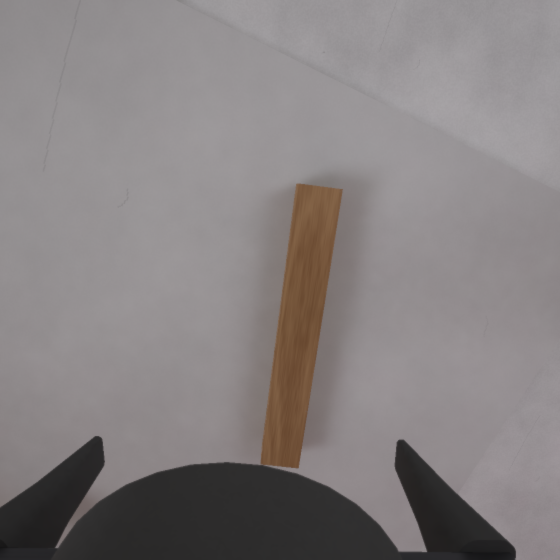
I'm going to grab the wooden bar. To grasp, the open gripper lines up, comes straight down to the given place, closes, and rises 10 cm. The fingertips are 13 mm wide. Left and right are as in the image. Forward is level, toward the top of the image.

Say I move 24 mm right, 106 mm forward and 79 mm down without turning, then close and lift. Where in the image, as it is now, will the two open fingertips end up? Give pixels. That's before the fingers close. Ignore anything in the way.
[197, 167] and [410, 169]

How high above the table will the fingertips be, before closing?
3 mm

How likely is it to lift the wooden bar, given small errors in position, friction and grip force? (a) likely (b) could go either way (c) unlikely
c

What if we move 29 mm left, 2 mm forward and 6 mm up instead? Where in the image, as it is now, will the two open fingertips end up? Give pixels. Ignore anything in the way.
[14, 457] and [318, 460]

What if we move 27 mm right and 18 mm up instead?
[162, 486] and [493, 490]
